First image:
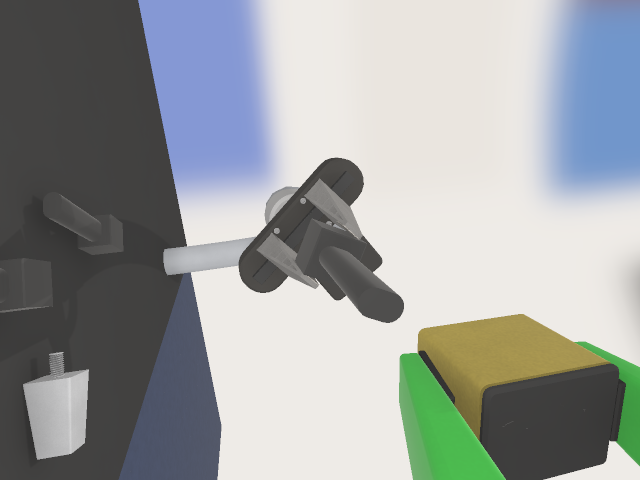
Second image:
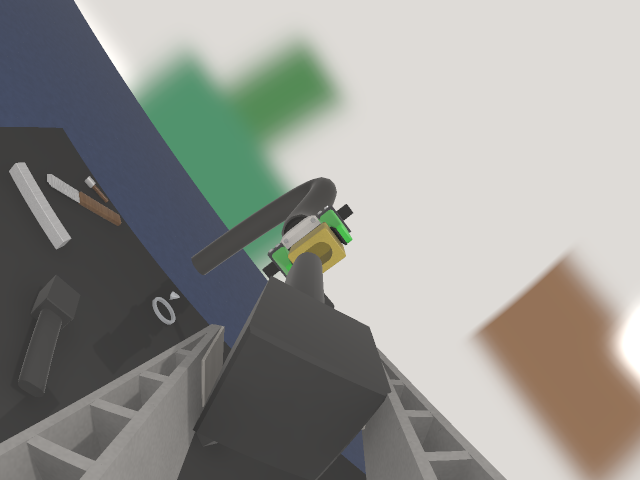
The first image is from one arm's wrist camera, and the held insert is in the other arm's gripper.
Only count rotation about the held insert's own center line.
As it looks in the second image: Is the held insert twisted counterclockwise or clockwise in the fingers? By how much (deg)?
clockwise, 21°
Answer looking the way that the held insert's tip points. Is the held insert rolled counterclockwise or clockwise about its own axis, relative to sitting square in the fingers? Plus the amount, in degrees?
clockwise, 21°
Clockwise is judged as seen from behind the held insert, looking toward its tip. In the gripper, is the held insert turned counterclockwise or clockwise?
clockwise
